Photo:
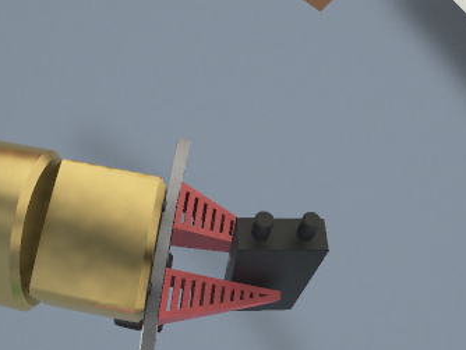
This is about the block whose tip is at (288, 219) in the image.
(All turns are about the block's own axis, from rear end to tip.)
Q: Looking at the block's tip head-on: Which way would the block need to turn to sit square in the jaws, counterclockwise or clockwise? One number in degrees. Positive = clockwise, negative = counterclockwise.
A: +9
